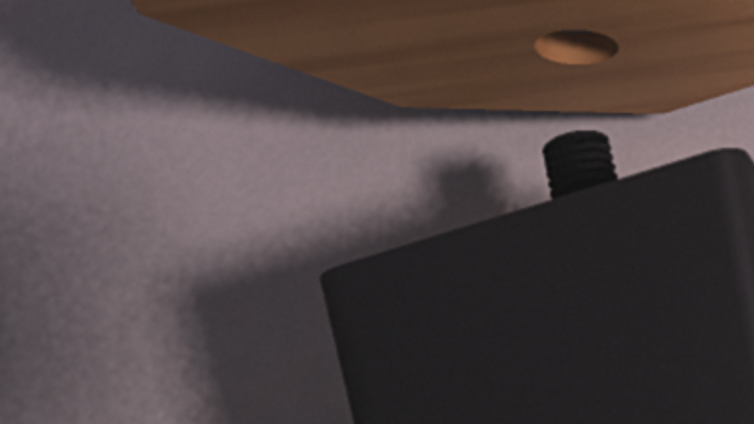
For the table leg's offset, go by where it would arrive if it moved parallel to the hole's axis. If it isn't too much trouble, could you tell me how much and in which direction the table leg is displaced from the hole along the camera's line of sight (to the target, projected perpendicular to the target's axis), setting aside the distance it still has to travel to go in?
2 mm away from the camera

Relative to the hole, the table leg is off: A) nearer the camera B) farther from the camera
B

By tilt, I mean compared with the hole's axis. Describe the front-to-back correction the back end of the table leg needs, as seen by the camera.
Leaning away from the camera

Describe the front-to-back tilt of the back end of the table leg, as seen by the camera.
Leaning toward the camera

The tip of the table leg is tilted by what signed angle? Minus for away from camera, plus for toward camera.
-4°

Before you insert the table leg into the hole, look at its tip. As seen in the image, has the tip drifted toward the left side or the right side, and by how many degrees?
The left side, 10 degrees

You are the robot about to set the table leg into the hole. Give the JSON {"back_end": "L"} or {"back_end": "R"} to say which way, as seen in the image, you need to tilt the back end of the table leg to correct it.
{"back_end": "L"}

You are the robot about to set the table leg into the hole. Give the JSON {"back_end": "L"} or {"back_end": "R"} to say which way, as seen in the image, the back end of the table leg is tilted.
{"back_end": "R"}
